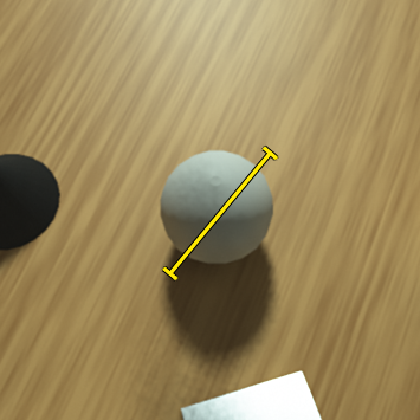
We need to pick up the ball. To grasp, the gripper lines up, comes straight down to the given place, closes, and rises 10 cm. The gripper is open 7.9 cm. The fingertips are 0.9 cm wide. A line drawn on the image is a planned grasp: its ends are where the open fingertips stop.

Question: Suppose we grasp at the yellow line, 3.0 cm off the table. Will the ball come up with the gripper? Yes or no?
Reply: Yes
